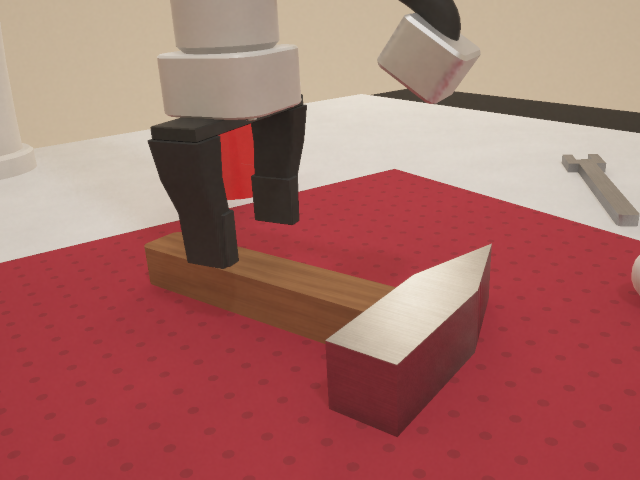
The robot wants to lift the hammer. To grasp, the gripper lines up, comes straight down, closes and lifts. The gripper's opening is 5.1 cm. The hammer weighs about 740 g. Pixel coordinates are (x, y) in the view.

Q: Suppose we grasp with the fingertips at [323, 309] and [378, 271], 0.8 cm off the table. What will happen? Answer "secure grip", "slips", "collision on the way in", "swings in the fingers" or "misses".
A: collision on the way in
